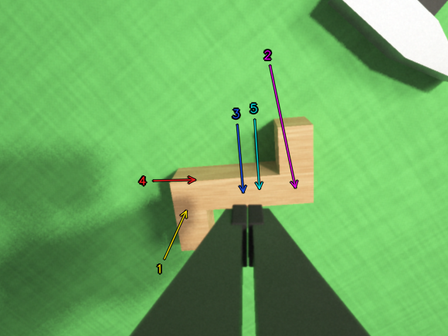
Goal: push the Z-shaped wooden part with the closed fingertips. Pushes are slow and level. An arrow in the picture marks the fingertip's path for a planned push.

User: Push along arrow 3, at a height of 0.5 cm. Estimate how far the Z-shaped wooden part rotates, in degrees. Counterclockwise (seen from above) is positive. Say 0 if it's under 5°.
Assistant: 0

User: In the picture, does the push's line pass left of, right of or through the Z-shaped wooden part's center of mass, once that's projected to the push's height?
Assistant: Through it

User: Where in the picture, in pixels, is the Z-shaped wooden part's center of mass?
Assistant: [242, 184]

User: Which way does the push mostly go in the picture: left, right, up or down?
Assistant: down

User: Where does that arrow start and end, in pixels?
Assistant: From [237, 124] to [243, 192]
